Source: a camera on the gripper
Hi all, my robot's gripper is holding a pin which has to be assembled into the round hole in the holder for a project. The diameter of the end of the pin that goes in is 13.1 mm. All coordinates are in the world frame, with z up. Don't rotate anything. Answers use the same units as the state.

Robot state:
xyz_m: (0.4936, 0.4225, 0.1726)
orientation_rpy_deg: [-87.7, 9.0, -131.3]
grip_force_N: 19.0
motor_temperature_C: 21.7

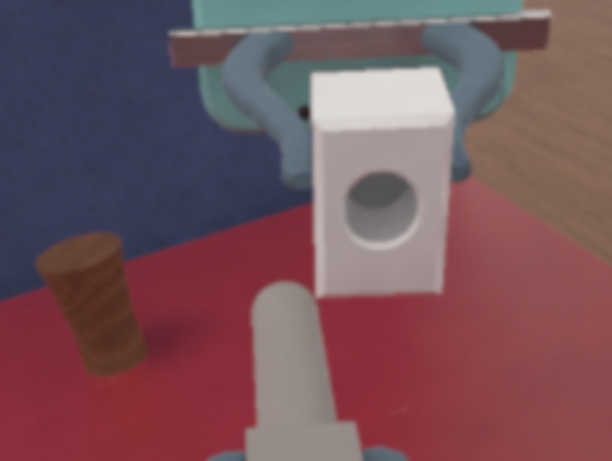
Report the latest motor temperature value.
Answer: 21.7 C
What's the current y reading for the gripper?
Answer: 0.4225
